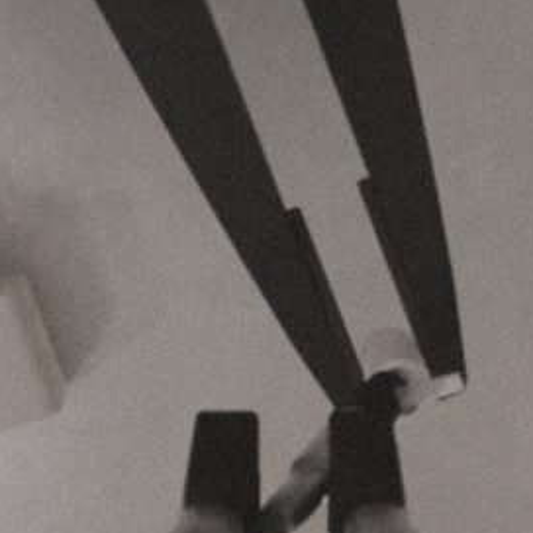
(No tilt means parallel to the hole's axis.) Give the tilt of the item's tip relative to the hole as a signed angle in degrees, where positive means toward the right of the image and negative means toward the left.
+20.9°
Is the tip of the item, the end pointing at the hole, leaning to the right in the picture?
Yes
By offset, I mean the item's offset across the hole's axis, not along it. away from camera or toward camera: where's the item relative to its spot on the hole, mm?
toward camera, 4 mm
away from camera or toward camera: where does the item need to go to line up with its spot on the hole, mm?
away from camera, 4 mm
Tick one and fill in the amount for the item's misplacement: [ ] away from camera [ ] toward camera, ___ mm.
Toward camera, 4 mm
